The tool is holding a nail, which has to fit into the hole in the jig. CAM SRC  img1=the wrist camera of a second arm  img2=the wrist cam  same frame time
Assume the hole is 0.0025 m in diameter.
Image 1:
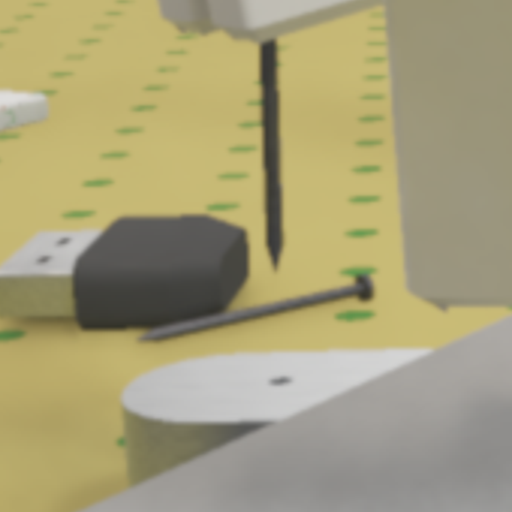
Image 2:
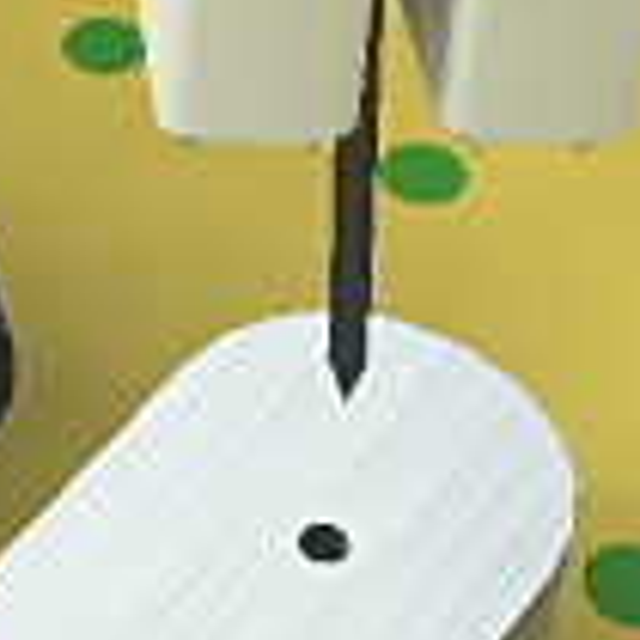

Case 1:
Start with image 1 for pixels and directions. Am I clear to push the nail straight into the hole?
No. Swing the nail's top 3 deg farther from the camera, pivoting on its tip. Then push it straight in.
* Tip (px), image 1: (275, 271)
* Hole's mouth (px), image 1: (280, 381)
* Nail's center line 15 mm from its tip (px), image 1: (270, 122)
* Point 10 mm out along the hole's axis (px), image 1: (274, 282)
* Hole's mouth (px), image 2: (324, 543)
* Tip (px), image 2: (346, 399)
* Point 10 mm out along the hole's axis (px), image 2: (340, 408)
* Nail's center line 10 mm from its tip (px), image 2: (351, 249)
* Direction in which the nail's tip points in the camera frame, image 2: [0.09, 0.76, 0.64]
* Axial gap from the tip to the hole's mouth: 11 mm
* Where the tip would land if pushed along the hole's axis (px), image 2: (328, 548)
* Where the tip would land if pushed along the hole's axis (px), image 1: (282, 379)

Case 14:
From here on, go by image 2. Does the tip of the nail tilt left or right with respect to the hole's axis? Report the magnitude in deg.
3 deg right

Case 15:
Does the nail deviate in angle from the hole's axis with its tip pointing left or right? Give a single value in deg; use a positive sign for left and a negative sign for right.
-3

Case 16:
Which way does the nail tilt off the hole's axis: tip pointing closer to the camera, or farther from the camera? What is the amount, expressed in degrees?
1 deg farther
